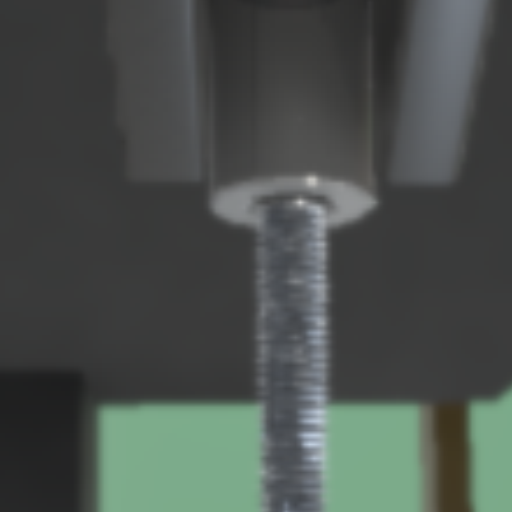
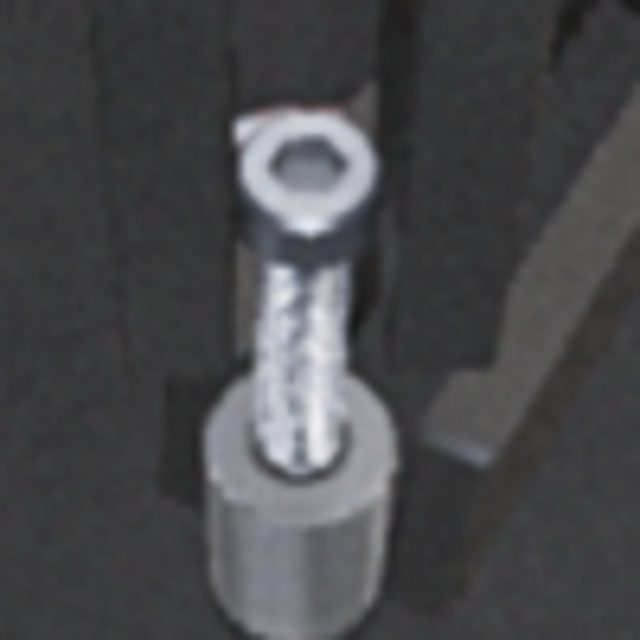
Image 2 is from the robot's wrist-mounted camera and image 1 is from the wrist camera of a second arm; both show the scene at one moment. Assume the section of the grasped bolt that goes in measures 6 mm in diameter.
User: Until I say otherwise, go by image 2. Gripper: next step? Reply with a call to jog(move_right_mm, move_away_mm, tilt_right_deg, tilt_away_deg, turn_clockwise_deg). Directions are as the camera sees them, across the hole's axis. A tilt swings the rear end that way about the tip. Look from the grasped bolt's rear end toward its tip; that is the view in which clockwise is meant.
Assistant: jog(0.0, 0.0, 0, 0, 0)
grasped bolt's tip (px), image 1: (291, 209)
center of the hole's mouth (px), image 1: (291, 207)
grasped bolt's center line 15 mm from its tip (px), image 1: (292, 380)
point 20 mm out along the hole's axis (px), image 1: (293, 437)
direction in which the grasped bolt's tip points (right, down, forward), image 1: [0.00, -0.98, 0.22]
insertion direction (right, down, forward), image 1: [0.00, -0.98, 0.22]
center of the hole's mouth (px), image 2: (299, 440)
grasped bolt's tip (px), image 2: (299, 439)
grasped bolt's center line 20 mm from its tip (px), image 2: (304, 289)
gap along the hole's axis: 0.2 mm
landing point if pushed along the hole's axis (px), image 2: (299, 440)
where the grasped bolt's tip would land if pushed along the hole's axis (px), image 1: (291, 207)
